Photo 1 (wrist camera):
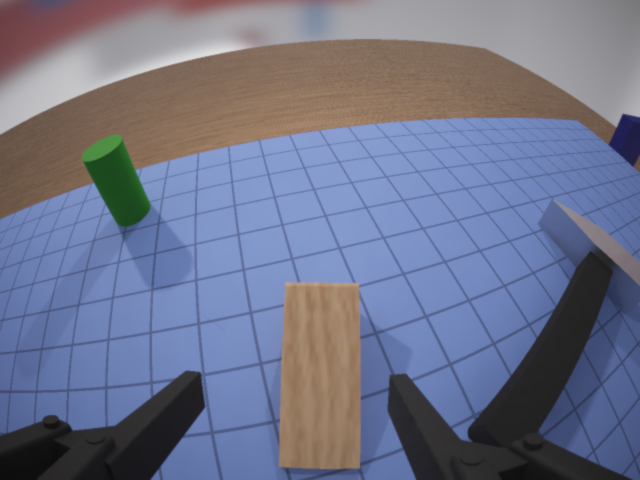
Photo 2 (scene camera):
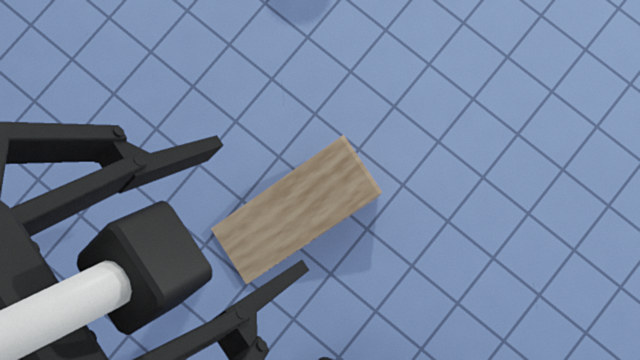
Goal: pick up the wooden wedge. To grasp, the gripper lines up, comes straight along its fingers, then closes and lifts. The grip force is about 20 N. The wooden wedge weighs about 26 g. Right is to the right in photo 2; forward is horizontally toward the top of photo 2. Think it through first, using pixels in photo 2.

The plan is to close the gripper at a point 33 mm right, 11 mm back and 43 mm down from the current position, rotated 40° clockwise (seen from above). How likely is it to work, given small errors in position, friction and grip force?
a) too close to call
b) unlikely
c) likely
Open fingertips: (316, 297) and (327, 175)
Their height above the table: -2 mm
Way in: a finger hits the wooden wedge at (298, 167).
Answer: b
